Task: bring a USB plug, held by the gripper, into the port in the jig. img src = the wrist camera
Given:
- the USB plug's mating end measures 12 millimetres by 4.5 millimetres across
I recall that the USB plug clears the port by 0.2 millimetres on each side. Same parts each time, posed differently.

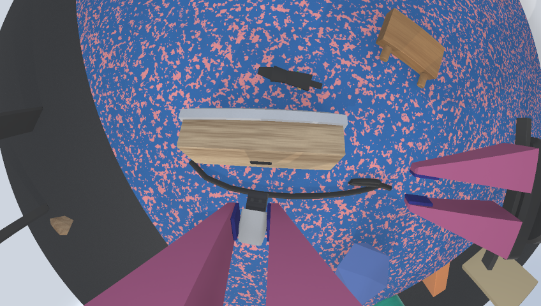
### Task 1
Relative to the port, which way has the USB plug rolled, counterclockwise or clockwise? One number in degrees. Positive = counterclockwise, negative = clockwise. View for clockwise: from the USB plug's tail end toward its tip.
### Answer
11.1
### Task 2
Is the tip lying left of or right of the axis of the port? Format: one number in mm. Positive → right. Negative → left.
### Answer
0.0
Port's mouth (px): [260, 163]

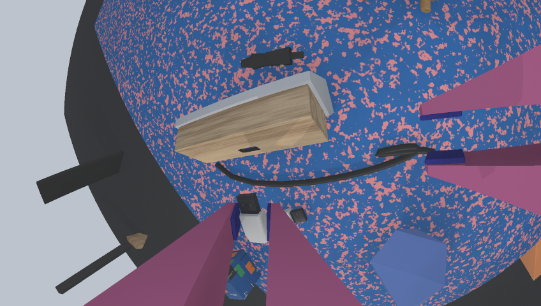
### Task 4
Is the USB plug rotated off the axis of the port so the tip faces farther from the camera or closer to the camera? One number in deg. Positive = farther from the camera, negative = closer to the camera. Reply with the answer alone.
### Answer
-28.3
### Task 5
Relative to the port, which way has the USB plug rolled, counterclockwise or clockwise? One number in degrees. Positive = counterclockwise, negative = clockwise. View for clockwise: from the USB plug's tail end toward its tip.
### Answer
-0.9
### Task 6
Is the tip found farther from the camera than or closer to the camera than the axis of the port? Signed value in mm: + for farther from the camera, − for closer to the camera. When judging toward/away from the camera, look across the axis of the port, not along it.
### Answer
-1.2
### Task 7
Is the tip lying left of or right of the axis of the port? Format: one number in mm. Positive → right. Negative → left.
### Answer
-0.9
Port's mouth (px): [249, 149]

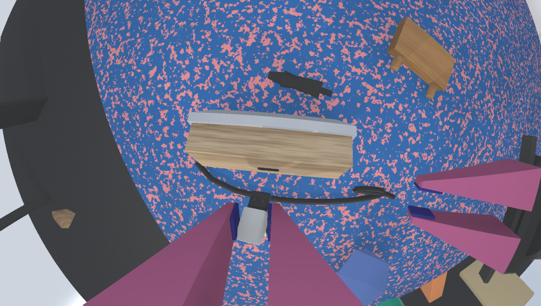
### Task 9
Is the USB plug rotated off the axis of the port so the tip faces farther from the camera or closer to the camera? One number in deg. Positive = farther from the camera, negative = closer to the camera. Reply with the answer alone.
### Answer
9.1
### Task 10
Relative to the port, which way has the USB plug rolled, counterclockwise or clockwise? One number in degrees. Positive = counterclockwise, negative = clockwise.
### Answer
14.9
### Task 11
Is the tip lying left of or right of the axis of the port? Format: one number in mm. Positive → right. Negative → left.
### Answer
-2.4
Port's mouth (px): [268, 169]

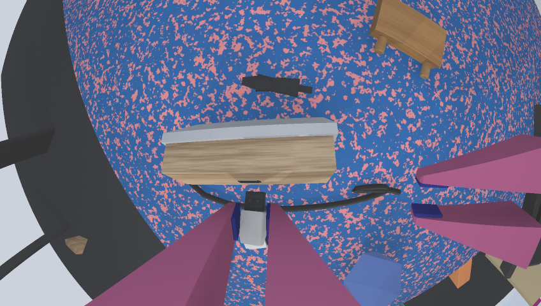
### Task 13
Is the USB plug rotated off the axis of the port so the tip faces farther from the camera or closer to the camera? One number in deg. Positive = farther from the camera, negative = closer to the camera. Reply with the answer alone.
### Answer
-4.6
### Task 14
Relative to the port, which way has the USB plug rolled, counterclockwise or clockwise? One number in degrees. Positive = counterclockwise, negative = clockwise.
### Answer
13.1
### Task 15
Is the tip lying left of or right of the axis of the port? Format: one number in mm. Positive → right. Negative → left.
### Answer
4.0
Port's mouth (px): [249, 181]

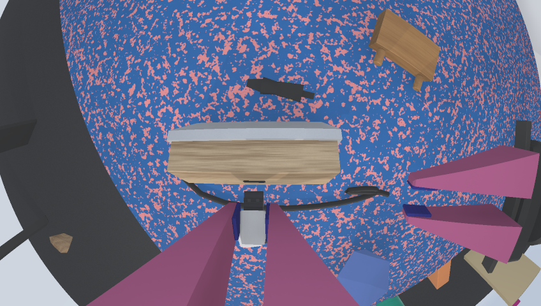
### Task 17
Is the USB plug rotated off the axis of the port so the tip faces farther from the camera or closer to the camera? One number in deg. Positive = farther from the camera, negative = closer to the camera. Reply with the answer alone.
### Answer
0.0
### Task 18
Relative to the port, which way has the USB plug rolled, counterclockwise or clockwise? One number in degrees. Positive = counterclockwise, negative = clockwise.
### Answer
0.0
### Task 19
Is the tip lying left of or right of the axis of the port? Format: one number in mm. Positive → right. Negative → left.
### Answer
0.0
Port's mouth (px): [254, 181]

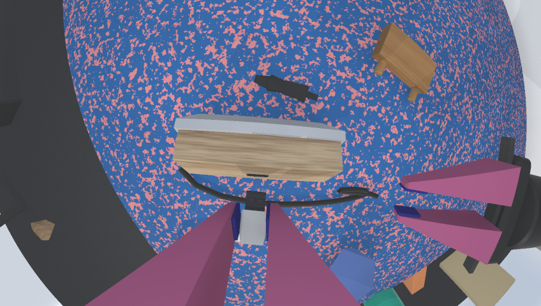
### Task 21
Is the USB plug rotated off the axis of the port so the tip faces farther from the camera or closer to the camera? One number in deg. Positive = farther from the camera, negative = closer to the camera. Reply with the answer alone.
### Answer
-0.5
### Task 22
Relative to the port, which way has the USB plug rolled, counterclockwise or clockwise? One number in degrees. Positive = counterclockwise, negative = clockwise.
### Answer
-0.7
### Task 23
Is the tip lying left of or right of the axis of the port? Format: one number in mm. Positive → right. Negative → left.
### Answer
-0.1
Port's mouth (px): [257, 175]

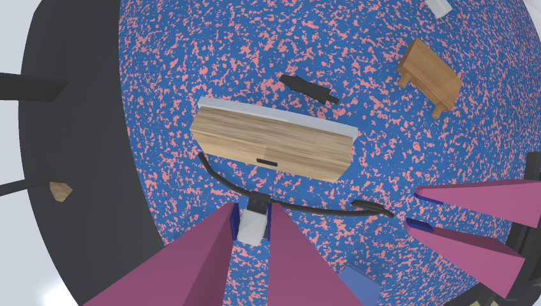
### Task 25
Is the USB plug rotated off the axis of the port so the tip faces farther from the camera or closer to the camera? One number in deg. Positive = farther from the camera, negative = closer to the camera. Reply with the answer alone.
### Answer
-19.6
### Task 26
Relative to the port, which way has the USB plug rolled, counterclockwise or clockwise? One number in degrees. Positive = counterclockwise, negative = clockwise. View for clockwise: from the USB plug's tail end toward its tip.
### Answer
0.0
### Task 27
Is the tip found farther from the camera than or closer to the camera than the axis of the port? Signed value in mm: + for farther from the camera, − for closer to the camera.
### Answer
-2.2
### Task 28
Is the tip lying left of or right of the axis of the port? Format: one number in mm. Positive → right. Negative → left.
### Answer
1.7
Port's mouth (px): [266, 162]

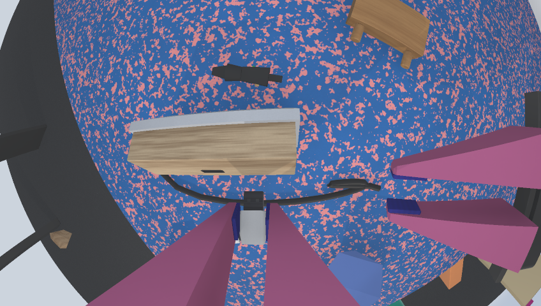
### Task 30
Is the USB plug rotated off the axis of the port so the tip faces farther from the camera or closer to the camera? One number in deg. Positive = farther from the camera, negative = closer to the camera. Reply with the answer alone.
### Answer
0.0
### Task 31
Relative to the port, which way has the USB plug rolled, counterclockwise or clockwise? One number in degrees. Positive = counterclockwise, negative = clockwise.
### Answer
1.8
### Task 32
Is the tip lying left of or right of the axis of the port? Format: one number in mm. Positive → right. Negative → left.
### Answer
25.8
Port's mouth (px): [212, 171]
